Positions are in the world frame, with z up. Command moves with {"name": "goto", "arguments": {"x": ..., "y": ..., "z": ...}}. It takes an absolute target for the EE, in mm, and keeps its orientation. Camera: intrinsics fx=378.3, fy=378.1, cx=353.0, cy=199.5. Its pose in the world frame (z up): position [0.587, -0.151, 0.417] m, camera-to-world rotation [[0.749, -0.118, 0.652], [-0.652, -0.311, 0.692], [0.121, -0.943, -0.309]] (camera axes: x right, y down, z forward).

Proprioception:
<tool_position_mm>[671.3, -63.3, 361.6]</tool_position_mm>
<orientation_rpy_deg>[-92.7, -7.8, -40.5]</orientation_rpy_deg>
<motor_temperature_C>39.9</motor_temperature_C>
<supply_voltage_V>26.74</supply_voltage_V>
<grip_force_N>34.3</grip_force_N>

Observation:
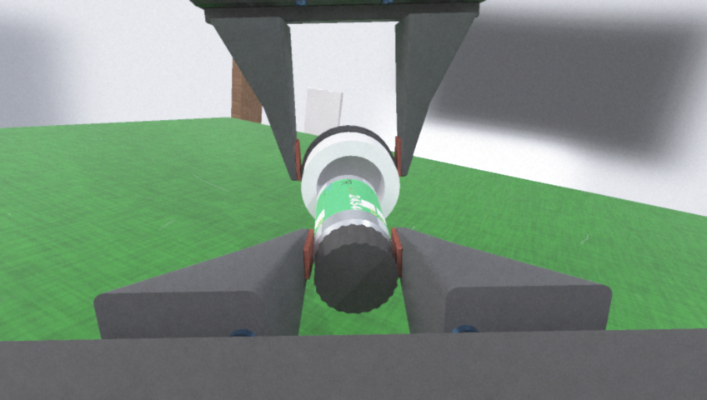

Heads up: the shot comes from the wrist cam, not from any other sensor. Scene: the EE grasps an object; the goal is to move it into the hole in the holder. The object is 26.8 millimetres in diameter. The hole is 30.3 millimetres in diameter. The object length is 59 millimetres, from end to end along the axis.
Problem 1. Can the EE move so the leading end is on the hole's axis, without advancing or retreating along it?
{"name": "goto", "arguments": {"x": 671.8, "y": -64.3, "z": 367.3}}
